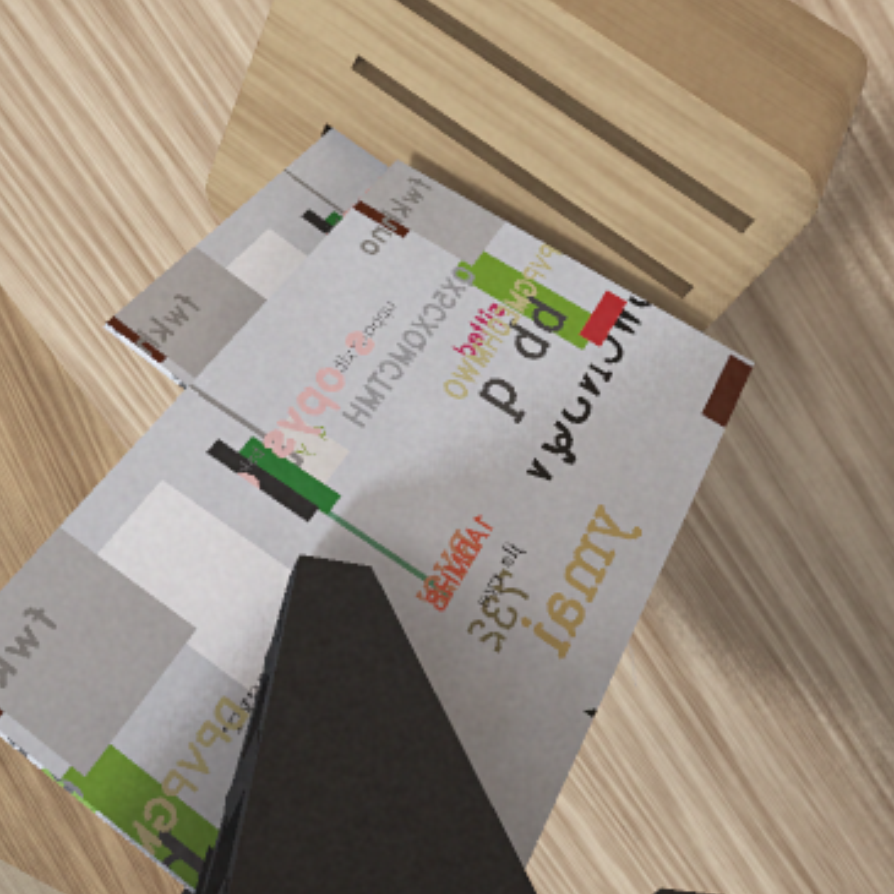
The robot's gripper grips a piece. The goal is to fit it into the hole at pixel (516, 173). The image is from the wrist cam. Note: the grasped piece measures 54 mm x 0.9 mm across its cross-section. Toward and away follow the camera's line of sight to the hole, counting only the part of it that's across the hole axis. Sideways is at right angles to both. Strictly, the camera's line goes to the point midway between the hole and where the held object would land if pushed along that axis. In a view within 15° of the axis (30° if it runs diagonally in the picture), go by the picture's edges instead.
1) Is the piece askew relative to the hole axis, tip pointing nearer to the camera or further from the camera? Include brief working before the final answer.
If it were straight, the piece would be seen about 38° from end-on
It's seen about 46° from end-on
Its rear end leans 46 - 38 = 8° further from the camera, so its tip points nearer to the camera
Answer: Nearer
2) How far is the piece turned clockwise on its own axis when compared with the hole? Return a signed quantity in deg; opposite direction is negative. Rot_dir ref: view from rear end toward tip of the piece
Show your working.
Across its tip, its midline runs from (405, 165) to (743, 358)
Matched to the hole, that would run from (411, 149) to (731, 371)
So it's rolled about 7° anticlockwise
Answer: -7
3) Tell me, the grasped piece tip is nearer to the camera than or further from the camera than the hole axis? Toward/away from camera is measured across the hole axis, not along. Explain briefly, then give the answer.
Tip at (567, 257), hole at (516, 173)
Gap along the axis ≈ 5.8 mm
Pushed straight in, it lands at (581, 235)
Its miss has a component of 12.0 px further from the camera
Scale that way ≈ 5.86 px/mm
Offset = 12.0 / 5.86 = 2.0 mm
Answer: Further
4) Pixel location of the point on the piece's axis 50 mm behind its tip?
(375, 542)
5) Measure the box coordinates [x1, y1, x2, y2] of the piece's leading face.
[404, 163, 745, 360]
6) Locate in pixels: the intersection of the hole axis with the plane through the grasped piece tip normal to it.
(500, 193)
